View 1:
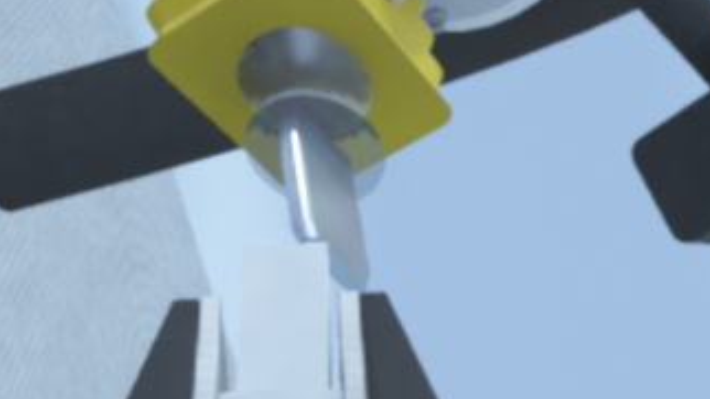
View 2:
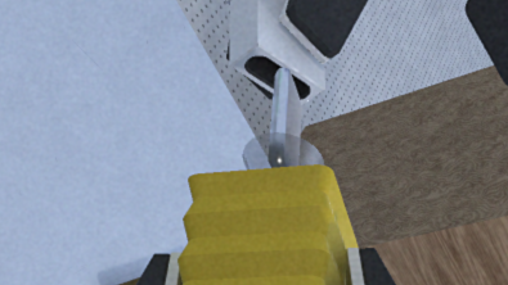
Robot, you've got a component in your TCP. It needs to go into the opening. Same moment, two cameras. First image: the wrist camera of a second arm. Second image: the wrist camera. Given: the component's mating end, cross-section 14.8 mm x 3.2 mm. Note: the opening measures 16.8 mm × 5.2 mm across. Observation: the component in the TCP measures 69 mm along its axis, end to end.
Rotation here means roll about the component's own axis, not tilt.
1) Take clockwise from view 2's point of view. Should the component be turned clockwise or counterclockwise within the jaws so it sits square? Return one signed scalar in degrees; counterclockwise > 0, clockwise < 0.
-13

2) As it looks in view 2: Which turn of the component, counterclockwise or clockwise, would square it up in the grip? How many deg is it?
Clockwise, 13 degrees

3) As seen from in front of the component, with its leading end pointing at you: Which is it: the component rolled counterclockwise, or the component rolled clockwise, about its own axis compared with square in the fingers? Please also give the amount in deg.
Clockwise, 13 degrees

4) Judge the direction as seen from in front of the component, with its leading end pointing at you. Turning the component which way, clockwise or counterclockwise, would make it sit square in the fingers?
Counterclockwise
